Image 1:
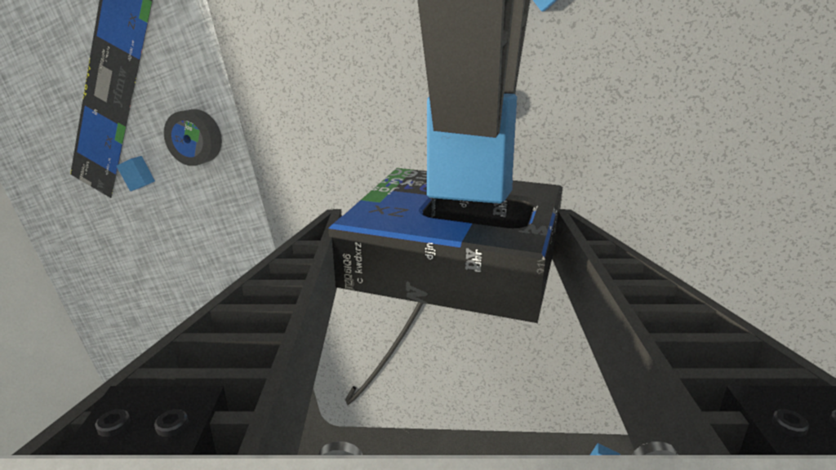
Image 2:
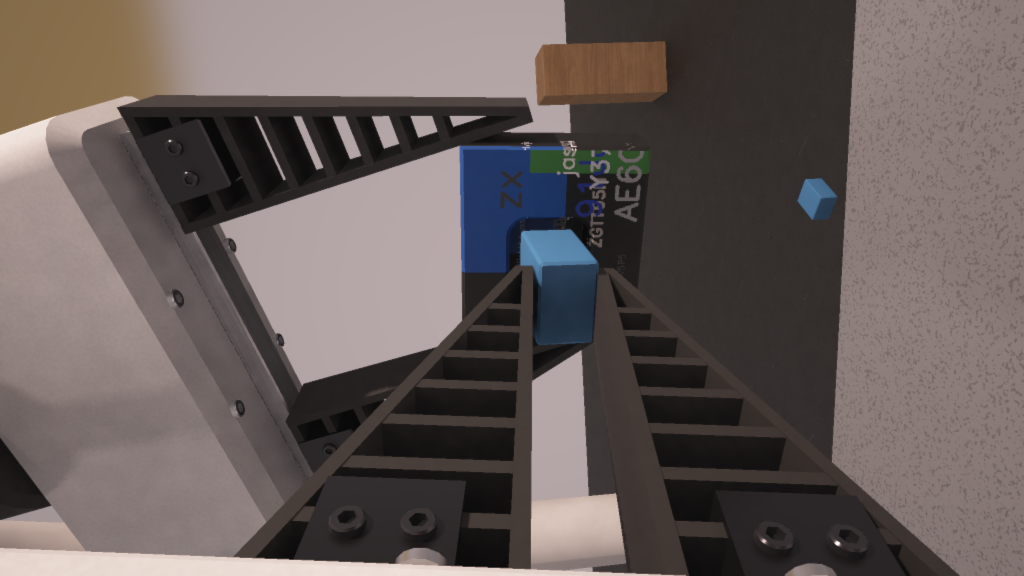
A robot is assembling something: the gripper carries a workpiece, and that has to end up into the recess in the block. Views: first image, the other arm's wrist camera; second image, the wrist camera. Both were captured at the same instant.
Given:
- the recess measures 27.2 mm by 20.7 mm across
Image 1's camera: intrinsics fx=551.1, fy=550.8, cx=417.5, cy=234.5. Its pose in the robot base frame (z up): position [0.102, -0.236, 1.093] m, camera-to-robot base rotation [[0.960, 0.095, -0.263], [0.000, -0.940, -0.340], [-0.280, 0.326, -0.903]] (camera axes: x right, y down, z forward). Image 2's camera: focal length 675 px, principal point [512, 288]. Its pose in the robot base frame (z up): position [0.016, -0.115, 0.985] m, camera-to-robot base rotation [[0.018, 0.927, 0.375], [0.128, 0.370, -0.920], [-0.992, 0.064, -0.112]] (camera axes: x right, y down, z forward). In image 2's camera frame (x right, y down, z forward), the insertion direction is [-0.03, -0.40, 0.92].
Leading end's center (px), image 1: [470, 194]
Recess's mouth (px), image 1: [479, 206]
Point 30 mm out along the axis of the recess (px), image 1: [485, 90]
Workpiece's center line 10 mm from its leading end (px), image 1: [471, 156]
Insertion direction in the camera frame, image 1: [0.00, 0.90, 0.43]
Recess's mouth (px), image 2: [548, 270]
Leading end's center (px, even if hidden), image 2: [545, 266]
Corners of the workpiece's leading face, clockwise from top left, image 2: [522, 232], [570, 231], [566, 299], [521, 301]
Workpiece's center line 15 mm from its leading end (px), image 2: [558, 288]
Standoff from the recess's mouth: 4 mm
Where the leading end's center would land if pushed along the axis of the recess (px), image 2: [544, 261]
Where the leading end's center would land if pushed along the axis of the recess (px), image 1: [469, 207]

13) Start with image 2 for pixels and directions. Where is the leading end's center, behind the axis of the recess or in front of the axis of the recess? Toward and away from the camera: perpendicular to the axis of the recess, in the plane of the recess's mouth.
In front

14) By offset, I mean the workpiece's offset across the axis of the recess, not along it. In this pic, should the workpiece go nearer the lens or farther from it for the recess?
Farther

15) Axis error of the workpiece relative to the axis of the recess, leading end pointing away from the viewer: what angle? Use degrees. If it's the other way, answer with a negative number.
1

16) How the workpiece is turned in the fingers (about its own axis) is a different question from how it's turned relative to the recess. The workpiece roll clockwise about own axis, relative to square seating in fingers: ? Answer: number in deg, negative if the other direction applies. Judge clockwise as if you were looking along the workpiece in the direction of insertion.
0

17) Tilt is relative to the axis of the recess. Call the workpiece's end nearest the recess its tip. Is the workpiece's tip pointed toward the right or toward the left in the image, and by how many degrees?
Toward the left, 7°

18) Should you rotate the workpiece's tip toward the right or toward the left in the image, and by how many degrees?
Toward the right, 7°

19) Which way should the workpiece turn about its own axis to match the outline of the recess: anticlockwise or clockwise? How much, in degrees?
0°
